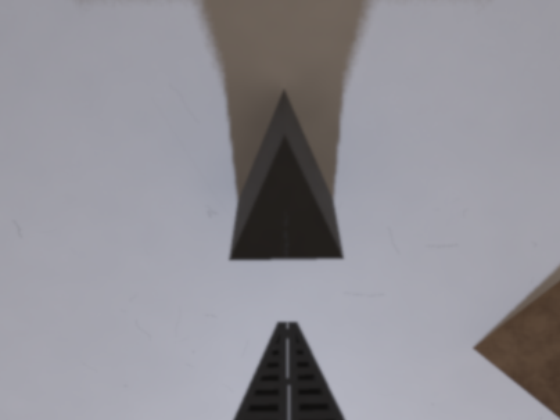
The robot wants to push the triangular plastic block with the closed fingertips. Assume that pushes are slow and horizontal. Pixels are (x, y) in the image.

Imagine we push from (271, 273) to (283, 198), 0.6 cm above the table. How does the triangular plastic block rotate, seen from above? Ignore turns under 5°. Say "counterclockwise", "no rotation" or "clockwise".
no rotation

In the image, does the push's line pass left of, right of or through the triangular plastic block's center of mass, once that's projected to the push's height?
Through it

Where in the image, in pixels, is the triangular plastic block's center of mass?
(285, 193)

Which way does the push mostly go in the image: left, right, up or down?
up
